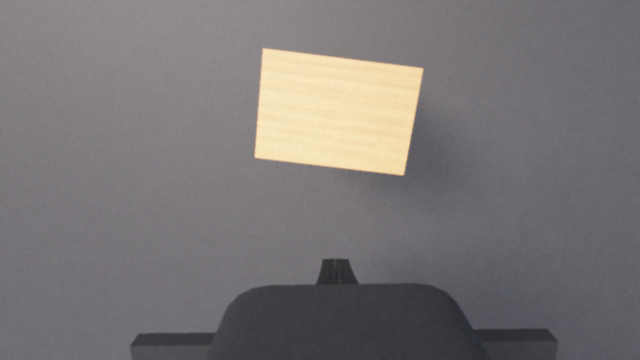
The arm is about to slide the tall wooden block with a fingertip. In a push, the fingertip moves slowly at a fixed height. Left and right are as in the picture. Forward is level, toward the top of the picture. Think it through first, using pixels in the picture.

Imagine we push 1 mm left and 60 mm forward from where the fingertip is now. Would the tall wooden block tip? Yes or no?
Center of mass: (332, 104)
Path: (335, 267) to (333, 120)
The push is 66 mm up, and the edge of the base is 16 mm past the center of mass.
Tipping takes table friction over about 0.2, and most tables have more.
Answer: Yes
